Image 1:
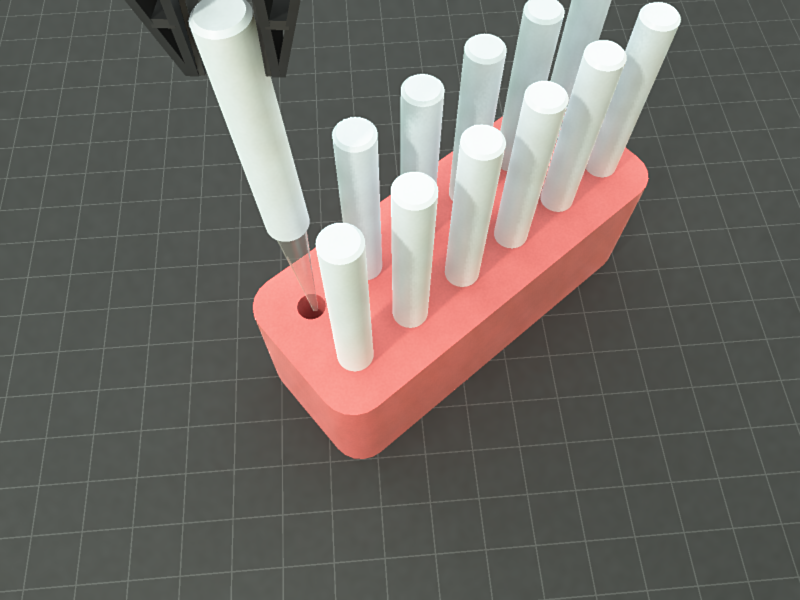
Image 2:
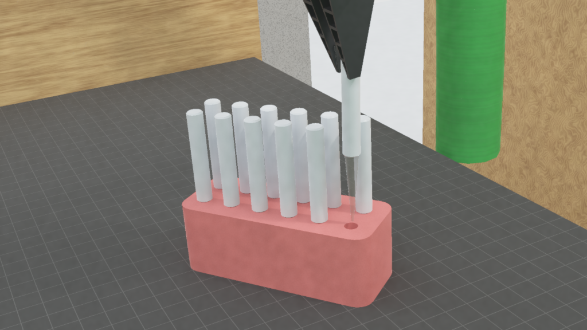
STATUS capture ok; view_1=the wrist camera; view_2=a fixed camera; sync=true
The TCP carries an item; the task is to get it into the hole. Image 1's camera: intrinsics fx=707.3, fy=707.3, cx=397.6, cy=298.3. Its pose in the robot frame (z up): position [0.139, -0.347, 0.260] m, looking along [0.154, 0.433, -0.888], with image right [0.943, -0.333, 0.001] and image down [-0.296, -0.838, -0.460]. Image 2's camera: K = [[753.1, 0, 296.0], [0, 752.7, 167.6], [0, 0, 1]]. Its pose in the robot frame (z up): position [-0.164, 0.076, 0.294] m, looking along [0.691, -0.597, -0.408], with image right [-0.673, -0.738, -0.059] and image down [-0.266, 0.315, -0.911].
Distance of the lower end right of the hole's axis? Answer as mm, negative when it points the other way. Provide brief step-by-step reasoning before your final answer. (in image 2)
Lower end at x=352, y=220, hole at x=351, y=225
Gap along the axis ≈ 2.6 mm
Pushed straight in, it lands at x=352, y=224
Its miss has a component of 1.7 px right
Scale that way ≈ 1.5 px/mm
Offset = 1.7 / 1.5 = 1.1 mm
Answer: 1.1
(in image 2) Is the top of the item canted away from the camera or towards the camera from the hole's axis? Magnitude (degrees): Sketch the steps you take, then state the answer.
Lower end at x=352, y=220
50 mm back along its center line: x=351, y=153
If it were straight, that would be at x=350, y=151
The difference has a component of 1.2 px towards the camera
At about 0.61 px/mm, that's 1.2 / 0.61 = 2.0 mm
Its top leans asin(2.0 / 50) = 2° that way, so its lower end points away from the camera
Answer: Towards, 2°
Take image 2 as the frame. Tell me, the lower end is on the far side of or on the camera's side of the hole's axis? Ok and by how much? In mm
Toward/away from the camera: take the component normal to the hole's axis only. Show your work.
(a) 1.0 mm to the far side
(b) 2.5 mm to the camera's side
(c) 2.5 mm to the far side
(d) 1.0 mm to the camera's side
Image 2: lower end at x=352, y=220, hole at x=351, y=225
Image 1: lower end at x=315, y=308, hole at x=311, y=306
Let g be the gap along the axis, d the offset away from image 2's camera, and s the offset to the right in image 2
s ≈ 1.1 mm
In image 2 it looks 3.4 mm out along the axis: 0.88 g + 0.48 d = 3.4
In image 1 it looks -1.0 mm out along the axis: 0.46 g - 0.58 d - 0.67 s = -1.0
Solving: g = 2.5 mm, d = 2.5 mm
Answer: c
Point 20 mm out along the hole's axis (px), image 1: x=304, y=277
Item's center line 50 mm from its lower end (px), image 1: x=287, y=223
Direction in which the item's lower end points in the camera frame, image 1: [0.04, 0.46, 0.89]
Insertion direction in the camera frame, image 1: [0.00, 0.46, 0.89]
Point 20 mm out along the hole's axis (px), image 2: x=350, y=199
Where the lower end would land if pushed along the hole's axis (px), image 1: x=316, y=312
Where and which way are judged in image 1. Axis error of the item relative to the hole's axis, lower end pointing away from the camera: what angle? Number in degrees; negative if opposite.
-1
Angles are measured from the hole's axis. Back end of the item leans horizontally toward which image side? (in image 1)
Left
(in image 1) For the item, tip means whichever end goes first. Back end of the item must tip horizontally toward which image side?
Right
